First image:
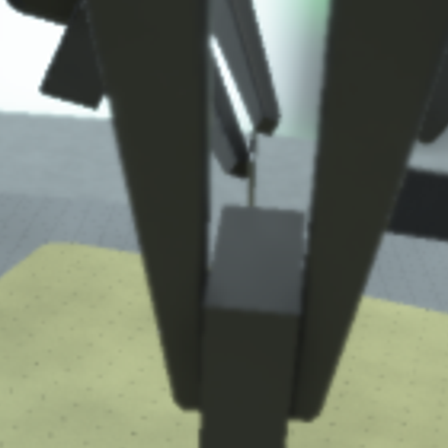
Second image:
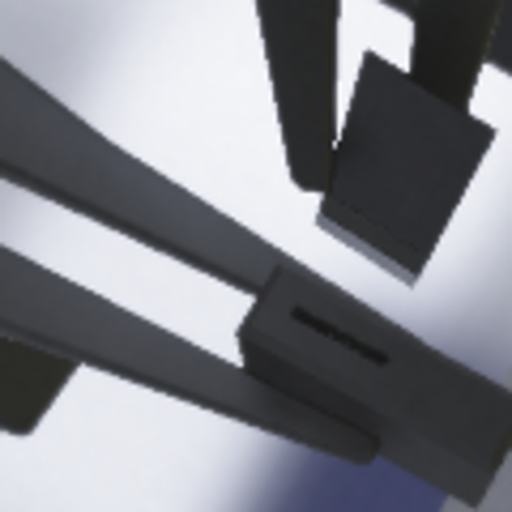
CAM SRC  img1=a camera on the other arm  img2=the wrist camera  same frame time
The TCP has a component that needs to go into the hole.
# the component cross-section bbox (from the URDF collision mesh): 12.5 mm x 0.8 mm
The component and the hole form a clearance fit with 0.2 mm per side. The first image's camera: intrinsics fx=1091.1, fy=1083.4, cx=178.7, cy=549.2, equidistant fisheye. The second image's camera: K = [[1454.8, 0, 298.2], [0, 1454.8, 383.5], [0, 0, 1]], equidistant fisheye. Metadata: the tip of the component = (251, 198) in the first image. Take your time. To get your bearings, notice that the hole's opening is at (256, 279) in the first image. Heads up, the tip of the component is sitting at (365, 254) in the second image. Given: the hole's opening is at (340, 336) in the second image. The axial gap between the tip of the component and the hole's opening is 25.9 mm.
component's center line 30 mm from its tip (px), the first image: (254, 137)
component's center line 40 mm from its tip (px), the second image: (430, 93)
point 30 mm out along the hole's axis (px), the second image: (339, 250)
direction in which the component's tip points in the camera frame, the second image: [-0.09, 0.24, 0.97]
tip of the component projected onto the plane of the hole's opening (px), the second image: (362, 327)
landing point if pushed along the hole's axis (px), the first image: (238, 288)
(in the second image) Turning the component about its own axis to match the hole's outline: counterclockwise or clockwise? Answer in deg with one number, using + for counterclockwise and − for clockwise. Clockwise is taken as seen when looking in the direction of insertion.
2.8
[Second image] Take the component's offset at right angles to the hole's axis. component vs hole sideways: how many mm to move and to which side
3 mm, left
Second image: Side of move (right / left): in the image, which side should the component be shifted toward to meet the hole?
Left
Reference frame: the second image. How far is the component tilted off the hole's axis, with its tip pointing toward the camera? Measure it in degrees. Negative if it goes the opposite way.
-1.2
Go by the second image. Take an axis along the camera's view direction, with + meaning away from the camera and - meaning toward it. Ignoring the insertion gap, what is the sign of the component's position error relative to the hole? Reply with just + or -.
+
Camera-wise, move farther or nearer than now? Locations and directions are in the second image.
Nearer
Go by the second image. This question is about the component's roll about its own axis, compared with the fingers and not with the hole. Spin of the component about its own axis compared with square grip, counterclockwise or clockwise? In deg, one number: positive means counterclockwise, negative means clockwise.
-27.2
